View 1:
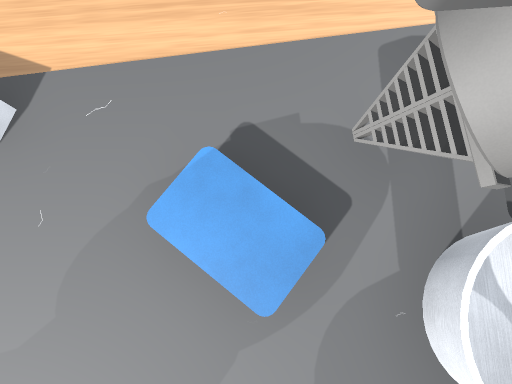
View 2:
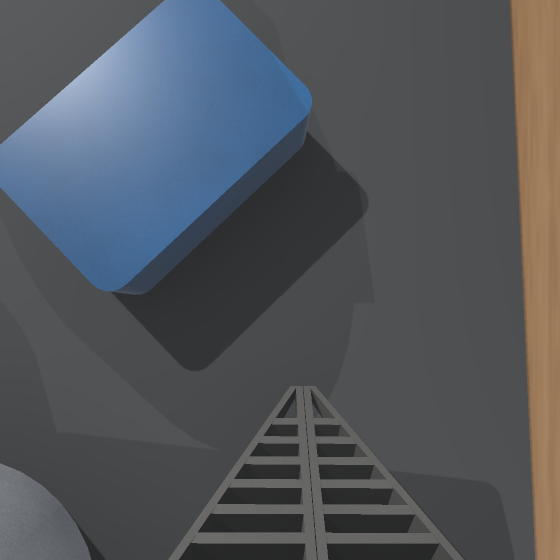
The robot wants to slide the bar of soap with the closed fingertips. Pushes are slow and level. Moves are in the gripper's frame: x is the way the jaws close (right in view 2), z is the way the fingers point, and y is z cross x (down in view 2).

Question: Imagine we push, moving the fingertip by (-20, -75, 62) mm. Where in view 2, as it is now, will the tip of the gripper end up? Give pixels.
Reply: (241, 76)

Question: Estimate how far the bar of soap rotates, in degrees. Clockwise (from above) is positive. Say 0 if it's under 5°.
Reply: -31

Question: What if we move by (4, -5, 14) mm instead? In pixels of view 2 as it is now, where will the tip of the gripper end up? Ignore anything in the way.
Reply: (313, 345)

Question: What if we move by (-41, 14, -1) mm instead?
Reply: (170, 422)

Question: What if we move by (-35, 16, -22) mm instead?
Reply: (175, 492)
